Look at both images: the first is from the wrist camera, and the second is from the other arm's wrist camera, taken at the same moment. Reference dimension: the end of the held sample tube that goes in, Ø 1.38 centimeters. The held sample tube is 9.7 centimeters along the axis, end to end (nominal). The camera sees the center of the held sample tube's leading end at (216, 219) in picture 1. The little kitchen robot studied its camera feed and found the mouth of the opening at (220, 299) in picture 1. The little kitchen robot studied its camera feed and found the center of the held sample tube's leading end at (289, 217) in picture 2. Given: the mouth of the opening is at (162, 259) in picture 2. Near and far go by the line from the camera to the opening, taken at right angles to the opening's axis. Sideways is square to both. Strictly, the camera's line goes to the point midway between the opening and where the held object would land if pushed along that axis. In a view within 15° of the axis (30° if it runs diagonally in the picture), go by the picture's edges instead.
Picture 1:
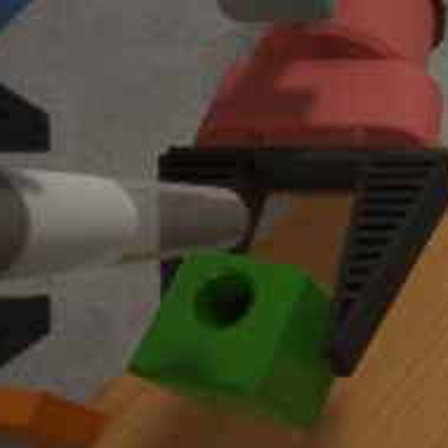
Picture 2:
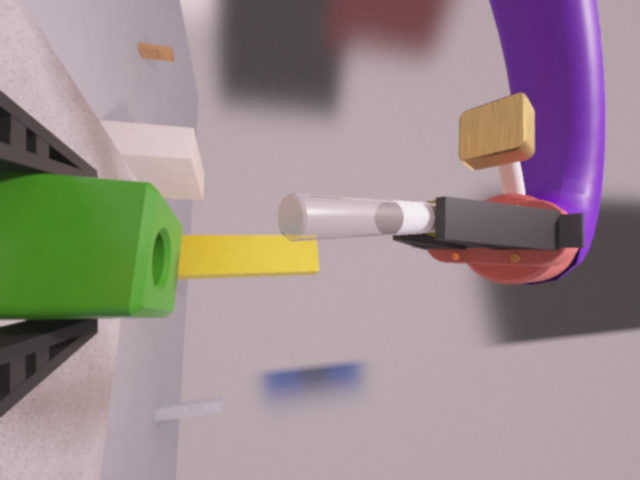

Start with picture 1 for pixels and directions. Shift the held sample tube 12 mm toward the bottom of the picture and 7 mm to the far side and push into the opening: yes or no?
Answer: No. Tilt the held sample tube's tail end 16.7 degrees toward the top of the picture and 23.5 degrees to the far side, pivoting on its tip. Then make that move, and slide it straight in.
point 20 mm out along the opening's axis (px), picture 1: (180, 267)
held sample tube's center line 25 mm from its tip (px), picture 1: (161, 221)
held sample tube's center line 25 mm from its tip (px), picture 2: (348, 217)
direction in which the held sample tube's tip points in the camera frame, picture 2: [-0.75, 0.06, -0.66]
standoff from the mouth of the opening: 34 mm
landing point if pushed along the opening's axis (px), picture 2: (159, 209)
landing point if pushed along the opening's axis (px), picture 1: (276, 279)
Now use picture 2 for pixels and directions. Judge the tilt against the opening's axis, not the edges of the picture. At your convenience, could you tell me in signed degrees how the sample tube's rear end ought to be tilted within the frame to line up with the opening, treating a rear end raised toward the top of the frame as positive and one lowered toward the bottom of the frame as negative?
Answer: -5.0°
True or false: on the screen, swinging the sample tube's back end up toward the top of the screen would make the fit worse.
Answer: True
